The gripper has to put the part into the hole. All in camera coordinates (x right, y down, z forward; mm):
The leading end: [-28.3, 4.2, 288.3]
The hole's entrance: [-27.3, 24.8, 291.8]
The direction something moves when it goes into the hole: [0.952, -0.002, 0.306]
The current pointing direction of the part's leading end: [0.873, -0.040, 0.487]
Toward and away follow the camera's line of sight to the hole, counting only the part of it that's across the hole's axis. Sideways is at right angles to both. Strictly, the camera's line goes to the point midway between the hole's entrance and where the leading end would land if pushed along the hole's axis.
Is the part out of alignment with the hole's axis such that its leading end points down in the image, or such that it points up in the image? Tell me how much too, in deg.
3° up
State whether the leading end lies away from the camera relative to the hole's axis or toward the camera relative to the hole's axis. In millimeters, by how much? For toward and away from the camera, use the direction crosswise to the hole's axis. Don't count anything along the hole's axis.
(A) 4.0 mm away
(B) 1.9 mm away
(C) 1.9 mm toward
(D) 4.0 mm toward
D
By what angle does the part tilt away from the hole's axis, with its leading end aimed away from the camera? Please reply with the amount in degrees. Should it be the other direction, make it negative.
11
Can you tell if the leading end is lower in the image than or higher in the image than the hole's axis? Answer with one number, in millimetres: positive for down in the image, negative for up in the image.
-20.5
